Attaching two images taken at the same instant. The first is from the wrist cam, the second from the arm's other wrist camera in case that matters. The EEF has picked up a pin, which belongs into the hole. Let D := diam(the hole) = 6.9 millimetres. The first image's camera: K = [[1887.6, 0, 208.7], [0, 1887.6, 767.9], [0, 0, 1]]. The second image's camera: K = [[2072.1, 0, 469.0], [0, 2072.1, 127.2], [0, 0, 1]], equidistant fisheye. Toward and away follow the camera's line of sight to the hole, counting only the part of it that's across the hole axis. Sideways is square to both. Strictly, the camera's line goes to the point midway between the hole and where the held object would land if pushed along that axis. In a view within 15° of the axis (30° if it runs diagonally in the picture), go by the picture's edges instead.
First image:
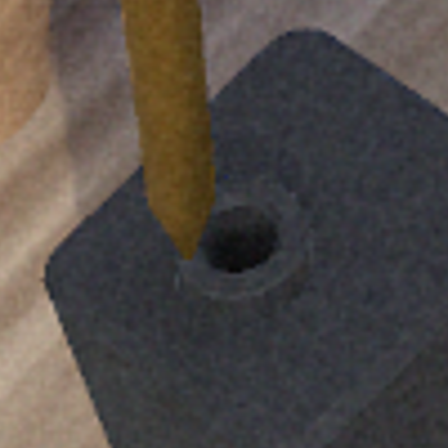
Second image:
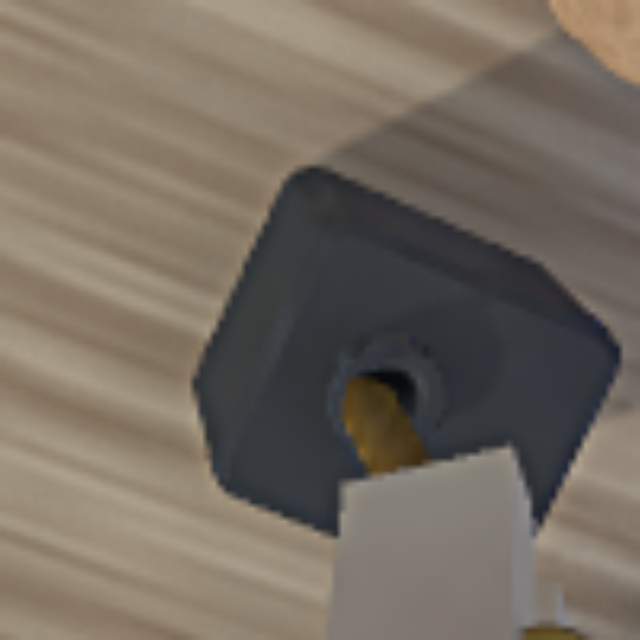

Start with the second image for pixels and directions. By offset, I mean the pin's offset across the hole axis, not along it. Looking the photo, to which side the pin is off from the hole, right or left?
Left
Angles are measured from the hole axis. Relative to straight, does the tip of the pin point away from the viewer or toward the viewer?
toward
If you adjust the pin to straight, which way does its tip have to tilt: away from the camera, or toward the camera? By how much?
Away from the camera, 5 degrees
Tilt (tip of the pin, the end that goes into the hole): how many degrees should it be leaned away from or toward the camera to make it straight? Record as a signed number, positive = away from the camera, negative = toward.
5°
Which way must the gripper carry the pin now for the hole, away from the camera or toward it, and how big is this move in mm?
Away from the camera, 4.4 mm.
